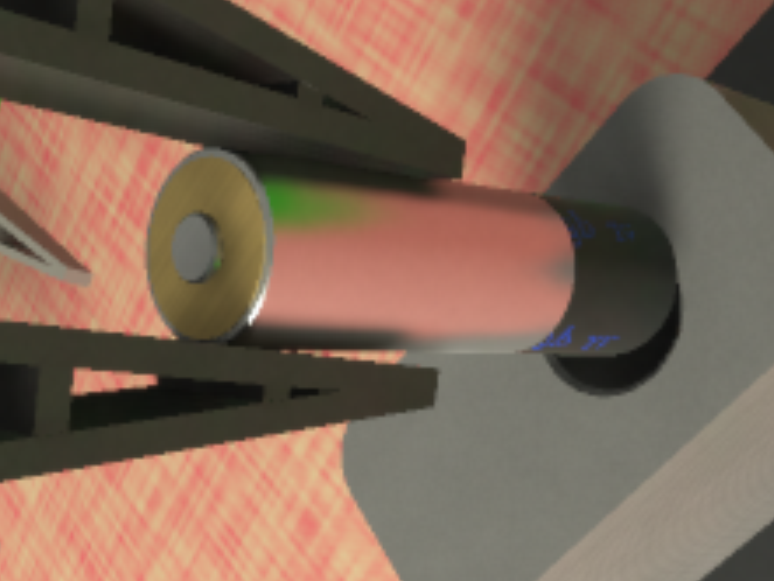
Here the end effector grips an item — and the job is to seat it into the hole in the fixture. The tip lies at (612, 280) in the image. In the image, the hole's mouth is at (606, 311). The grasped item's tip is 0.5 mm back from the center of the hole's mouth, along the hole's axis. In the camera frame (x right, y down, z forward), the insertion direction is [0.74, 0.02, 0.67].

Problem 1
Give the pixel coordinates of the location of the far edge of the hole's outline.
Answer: (542, 301)
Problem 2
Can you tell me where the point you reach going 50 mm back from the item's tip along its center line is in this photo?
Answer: (321, 257)
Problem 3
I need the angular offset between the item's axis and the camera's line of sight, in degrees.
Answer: 33.7 deg
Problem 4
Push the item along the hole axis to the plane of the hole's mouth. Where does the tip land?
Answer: (614, 281)
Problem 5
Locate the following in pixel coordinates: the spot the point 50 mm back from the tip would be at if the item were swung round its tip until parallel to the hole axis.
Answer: (323, 234)
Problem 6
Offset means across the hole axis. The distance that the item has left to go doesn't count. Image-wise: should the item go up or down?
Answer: Down
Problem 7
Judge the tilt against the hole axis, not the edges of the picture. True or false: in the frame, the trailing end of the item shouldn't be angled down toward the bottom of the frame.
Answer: True
